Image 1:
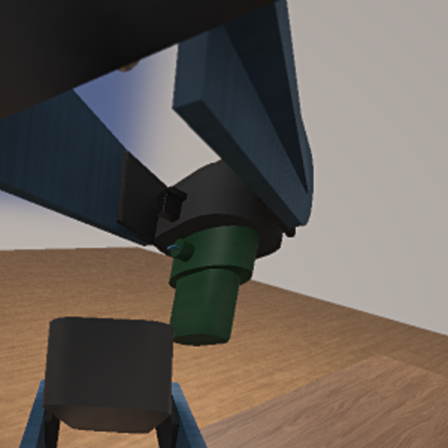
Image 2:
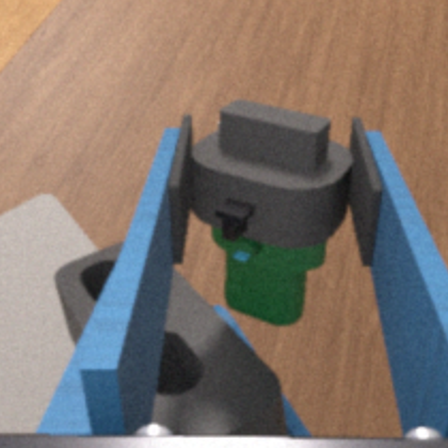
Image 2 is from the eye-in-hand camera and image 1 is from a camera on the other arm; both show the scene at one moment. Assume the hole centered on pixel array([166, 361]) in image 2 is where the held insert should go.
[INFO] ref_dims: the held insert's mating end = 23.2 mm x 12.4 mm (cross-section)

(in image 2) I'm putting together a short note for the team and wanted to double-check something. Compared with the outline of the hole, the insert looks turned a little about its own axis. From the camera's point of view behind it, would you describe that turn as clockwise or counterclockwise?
Counterclockwise
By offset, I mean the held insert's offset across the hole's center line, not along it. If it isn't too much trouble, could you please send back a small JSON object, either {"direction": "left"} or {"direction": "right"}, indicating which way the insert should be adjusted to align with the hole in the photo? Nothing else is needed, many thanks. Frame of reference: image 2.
{"direction": "left"}
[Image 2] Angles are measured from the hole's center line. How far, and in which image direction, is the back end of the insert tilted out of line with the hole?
9° to the right
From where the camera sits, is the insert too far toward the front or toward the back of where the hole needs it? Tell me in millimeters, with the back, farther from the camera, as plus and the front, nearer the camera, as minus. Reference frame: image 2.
+10 mm
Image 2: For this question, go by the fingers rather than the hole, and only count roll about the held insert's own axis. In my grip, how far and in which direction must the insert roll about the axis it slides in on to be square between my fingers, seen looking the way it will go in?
27° counterclockwise
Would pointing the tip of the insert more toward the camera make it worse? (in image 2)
No
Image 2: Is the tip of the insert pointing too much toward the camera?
No
